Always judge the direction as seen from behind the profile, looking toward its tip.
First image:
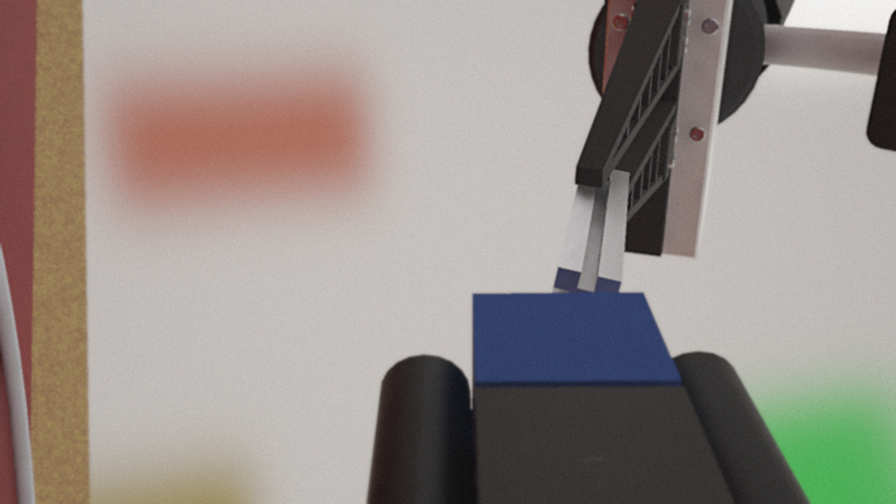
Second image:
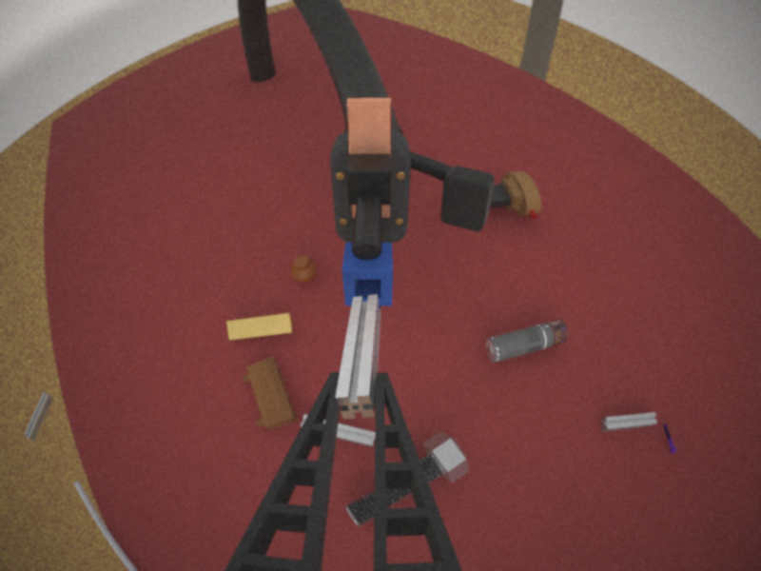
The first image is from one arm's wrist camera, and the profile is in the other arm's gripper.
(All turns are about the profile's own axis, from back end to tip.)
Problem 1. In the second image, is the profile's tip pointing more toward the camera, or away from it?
Away

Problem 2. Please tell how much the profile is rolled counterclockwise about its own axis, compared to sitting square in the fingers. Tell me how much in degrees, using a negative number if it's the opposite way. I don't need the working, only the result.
+9
